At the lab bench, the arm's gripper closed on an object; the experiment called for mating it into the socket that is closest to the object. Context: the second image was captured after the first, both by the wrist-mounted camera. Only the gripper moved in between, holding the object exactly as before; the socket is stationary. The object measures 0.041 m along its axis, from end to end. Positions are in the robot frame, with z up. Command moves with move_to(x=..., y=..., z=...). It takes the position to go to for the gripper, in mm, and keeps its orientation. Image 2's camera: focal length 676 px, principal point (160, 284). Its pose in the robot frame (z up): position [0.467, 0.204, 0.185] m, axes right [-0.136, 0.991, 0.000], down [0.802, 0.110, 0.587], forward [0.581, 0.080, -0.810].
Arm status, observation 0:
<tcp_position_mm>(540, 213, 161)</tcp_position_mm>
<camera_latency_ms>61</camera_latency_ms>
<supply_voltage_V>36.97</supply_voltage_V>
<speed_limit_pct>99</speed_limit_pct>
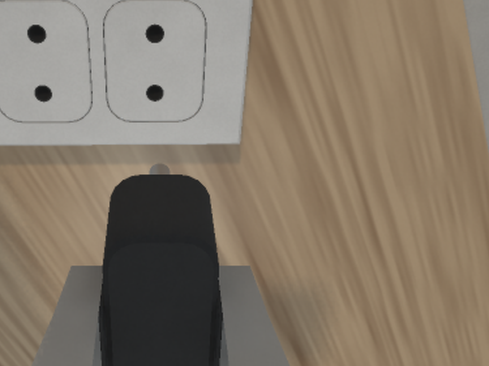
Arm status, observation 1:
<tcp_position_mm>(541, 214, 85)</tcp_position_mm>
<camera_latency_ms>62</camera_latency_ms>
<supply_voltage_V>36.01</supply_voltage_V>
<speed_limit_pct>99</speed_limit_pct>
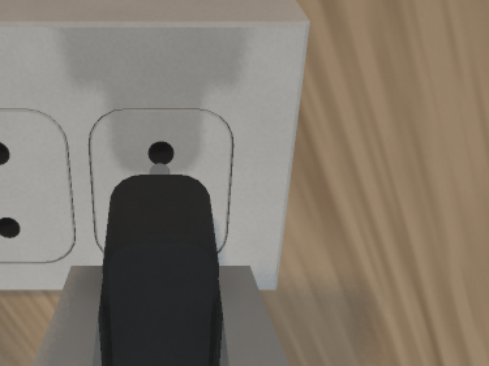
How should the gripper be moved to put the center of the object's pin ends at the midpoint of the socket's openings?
move_to(x=541, y=214, z=76)
